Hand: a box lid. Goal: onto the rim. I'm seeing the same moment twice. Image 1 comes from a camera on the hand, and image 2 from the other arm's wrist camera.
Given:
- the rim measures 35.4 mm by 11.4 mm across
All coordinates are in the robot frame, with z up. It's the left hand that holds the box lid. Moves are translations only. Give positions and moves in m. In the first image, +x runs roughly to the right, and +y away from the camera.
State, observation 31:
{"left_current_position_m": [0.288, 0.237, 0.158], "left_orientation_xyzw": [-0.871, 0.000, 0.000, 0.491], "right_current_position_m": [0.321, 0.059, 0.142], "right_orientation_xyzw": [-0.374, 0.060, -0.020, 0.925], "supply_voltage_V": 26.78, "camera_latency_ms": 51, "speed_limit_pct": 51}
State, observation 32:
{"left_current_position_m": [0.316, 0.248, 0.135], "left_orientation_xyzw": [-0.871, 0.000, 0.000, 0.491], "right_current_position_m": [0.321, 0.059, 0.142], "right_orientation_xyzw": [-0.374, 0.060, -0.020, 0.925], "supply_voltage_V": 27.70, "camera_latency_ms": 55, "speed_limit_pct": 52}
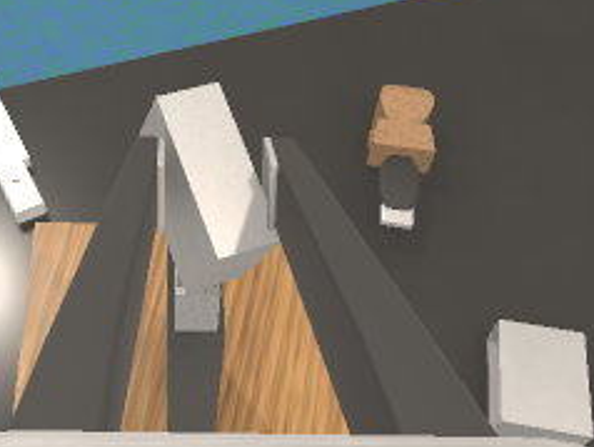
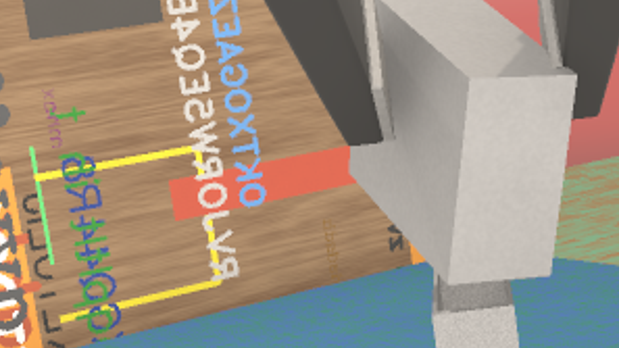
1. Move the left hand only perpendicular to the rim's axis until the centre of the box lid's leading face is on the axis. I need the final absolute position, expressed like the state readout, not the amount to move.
[0.319, 0.247, 0.135]

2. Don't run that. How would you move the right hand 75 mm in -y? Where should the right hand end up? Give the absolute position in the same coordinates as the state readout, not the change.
[0.321, -0.016, 0.142]

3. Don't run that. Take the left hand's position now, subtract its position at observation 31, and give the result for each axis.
[0.028, 0.011, -0.023]
